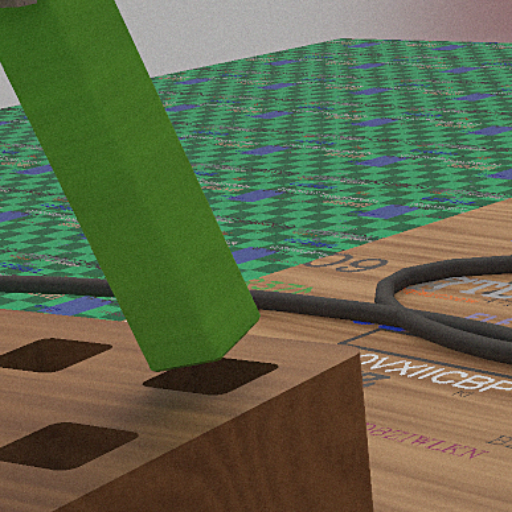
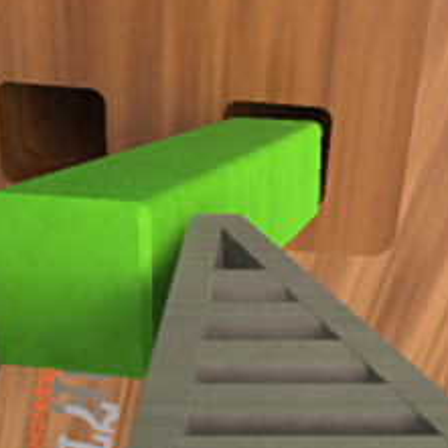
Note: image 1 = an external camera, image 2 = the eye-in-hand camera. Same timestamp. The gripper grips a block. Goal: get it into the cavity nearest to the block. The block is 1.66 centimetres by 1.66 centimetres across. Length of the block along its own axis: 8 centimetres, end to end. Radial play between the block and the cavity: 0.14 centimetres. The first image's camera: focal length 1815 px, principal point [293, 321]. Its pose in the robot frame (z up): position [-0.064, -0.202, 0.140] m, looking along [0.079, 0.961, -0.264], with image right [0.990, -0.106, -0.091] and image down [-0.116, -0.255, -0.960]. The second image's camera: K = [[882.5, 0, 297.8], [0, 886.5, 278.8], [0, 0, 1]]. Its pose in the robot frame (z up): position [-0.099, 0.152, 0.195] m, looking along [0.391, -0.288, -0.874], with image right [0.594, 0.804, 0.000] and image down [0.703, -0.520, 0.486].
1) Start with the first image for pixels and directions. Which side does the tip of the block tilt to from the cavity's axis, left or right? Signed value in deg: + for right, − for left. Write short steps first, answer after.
Tip at [207, 346]
50 mm back along its center line: [89, 97]
If it were straight, that would be at [177, 72]
The difference has a component of 90.7 px left
At about 5.78 px/mm, that's 90.7 / 5.78 = 15.7 mm
Its back end leans asin(15.7 / 50) = 18° that way, so its tip points right
=> 18
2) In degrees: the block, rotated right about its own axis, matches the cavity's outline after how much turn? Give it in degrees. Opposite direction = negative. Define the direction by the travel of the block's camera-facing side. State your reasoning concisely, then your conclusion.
Across its tip, its midline runs from [175, 352] to [240, 339]
Matched to the cavity, that would run from [177, 350] to [238, 341]
So it's rolled about 5° right
=> -5
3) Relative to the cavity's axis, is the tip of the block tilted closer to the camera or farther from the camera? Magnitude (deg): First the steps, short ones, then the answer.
If it were straight, the block would be seen about 74° from end-on
It's seen about 72° from end-on
Its back end leans 74 - 72 = 2° closer to the camera, so its tip points farther from the camera
=> farther, 2°
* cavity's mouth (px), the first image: [210, 375]
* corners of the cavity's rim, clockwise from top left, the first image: [135, 385], [201, 355], [284, 364], [220, 396]
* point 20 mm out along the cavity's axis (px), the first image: [199, 269]
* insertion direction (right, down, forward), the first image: [0.09, 0.96, 0.26]
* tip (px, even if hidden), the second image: [274, 167]
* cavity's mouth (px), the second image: [275, 155]
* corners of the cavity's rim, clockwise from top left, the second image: [223, 98], [334, 107], [323, 208], [219, 200]
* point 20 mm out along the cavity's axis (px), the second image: [272, 200]
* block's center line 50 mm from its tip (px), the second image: [176, 223]
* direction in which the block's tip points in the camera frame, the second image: [0.22, -0.26, 0.94]
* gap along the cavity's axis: 5.5 mm
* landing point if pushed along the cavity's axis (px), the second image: [275, 155]
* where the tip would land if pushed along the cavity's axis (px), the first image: [210, 375]
